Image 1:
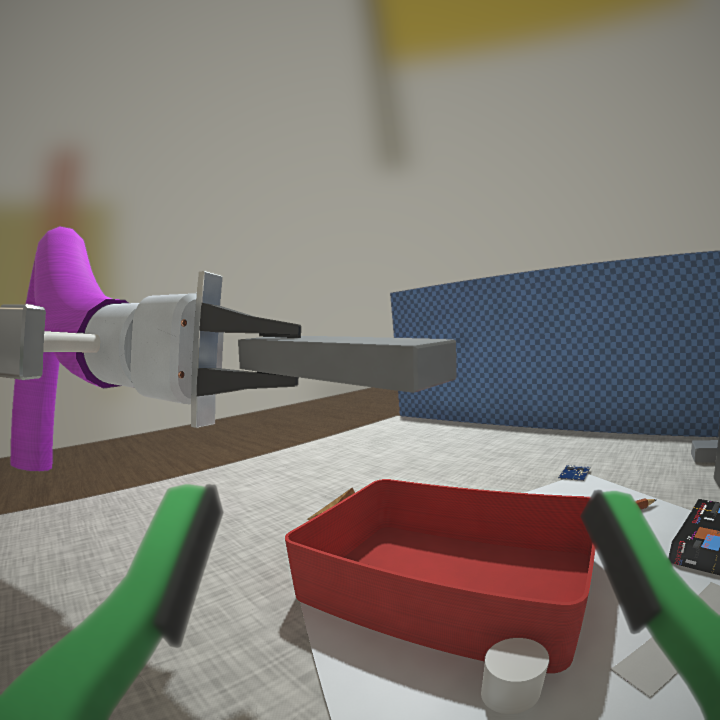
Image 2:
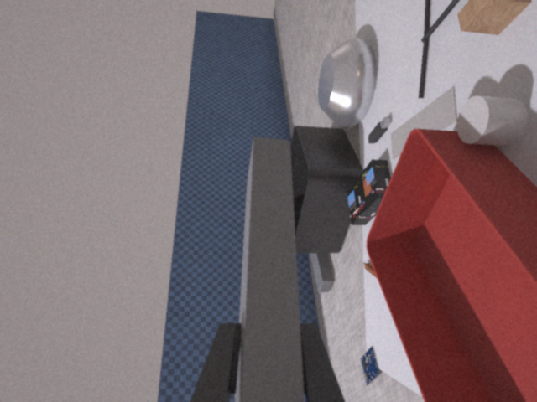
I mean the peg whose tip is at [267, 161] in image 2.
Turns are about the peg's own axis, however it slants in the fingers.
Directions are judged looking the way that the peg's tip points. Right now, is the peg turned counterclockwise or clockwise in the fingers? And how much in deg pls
8° clockwise
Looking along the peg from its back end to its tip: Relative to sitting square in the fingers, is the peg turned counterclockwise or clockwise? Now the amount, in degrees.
8° clockwise
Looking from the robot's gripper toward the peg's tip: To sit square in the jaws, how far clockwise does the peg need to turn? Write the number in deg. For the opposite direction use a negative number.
-8
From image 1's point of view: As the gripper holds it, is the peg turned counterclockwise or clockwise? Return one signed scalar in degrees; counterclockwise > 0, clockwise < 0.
+8
